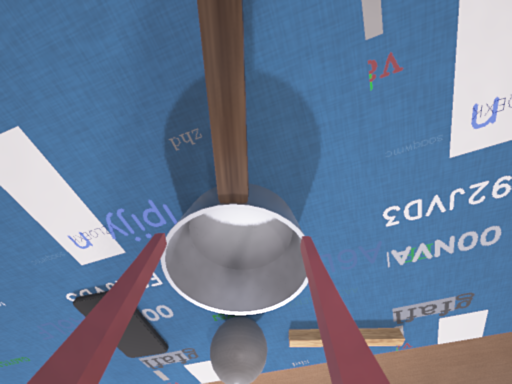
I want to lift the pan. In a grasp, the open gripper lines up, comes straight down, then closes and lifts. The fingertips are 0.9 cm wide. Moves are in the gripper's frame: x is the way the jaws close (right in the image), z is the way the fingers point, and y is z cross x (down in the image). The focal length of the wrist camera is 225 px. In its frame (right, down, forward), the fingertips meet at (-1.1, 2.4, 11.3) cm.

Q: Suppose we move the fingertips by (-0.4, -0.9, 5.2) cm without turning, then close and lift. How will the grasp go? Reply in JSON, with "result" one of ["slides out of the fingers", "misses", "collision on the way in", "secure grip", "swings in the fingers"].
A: {"result": "misses"}
